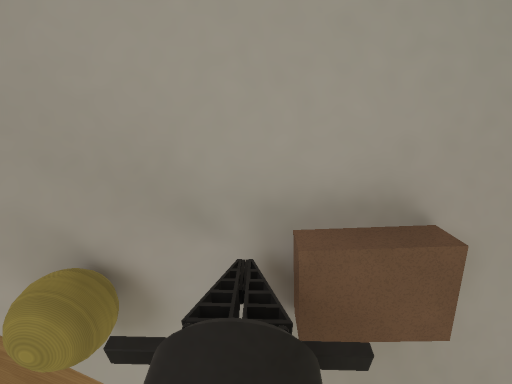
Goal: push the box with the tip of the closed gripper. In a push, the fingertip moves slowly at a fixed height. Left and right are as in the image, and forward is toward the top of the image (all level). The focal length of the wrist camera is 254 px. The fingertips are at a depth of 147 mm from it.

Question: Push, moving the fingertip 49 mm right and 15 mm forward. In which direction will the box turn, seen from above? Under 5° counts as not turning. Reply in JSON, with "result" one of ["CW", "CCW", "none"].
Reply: {"result": "CW"}

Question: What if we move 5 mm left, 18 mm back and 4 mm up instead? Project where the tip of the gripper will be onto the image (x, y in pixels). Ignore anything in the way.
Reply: (236, 296)

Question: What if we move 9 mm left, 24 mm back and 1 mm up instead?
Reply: (230, 301)
